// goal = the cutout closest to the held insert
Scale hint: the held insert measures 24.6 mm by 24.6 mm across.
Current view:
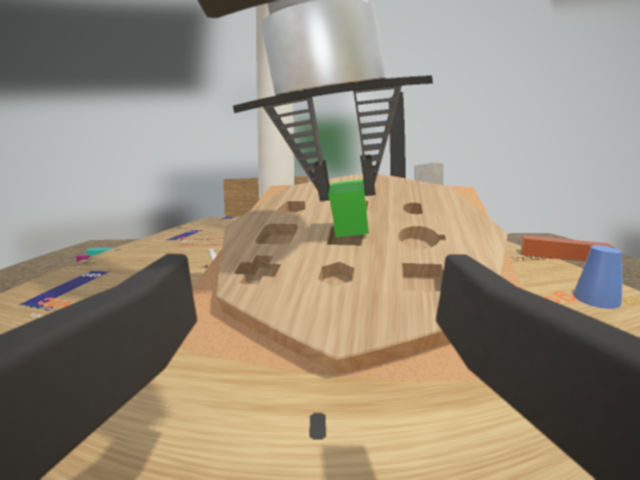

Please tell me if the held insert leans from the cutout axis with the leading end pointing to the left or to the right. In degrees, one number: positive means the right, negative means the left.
4
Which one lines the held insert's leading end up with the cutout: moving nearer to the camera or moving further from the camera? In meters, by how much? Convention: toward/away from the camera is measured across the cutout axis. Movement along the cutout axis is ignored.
nearer, 0.0064 m
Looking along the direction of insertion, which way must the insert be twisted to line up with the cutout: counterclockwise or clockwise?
clockwise
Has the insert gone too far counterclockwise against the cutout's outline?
Yes
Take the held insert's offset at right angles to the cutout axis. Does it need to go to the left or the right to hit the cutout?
left
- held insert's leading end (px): (352, 227)
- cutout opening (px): (345, 234)
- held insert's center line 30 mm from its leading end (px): (347, 191)
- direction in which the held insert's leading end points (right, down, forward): [0.17, 0.87, 0.47]
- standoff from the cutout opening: 0.0021 m
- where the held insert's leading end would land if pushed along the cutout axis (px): (352, 230)
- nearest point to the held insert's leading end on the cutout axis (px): (345, 232)
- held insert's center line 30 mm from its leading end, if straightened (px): (350, 192)
